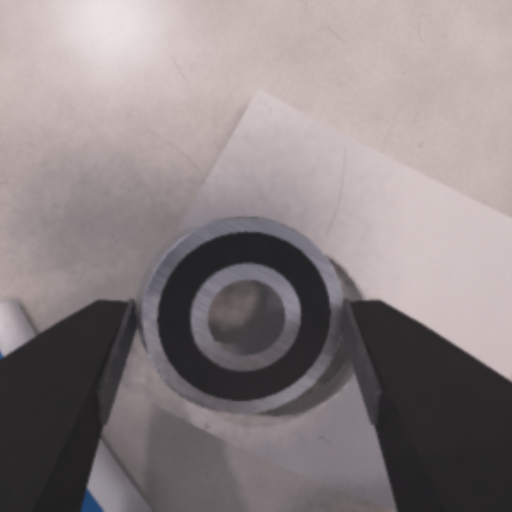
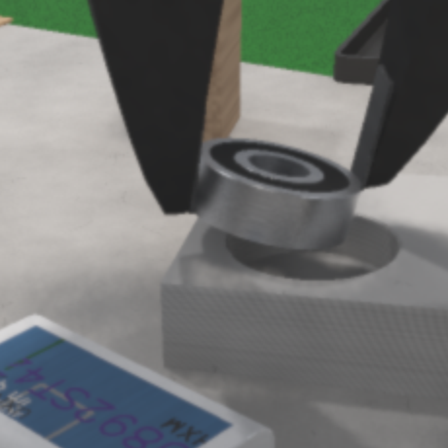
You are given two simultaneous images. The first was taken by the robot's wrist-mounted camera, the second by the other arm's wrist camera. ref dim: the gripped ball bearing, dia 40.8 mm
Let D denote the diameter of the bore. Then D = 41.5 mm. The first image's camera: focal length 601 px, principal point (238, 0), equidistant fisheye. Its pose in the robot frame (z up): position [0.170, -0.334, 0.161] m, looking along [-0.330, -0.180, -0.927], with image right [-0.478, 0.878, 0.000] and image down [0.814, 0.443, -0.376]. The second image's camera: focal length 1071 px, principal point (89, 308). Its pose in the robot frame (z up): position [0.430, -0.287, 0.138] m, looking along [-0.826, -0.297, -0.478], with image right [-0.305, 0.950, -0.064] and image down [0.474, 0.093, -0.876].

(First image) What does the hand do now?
Tilt the gripped ball bearing's back end 13.9° left, pivoting on its leading end. Shift the gripped ball bearing 9.9 mm right and 6.1 mm toward the bottom of the picture. Then push it straight in.
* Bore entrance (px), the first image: (276, 332)
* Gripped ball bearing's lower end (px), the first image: (231, 309)
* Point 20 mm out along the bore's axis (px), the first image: (283, 348)
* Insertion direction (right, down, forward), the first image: [0.00, 0.38, 0.93]
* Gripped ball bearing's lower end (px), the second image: (266, 215)
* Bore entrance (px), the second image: (312, 241)
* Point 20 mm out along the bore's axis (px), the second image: (315, 164)
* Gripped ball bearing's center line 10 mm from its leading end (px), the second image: (276, 177)
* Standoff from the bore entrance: 5.8 mm
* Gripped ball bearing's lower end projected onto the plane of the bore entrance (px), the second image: (265, 236)
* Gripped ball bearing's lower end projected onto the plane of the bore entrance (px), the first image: (232, 306)
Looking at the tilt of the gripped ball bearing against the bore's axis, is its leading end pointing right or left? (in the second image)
Left
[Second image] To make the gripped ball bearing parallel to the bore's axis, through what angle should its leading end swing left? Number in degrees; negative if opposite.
-13.0
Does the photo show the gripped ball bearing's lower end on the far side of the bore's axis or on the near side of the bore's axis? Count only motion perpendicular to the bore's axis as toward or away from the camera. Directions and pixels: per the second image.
Far side
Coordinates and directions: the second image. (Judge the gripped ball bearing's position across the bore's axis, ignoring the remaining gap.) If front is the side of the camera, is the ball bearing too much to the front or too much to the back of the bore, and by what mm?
Too much to the back, 2.2 mm.
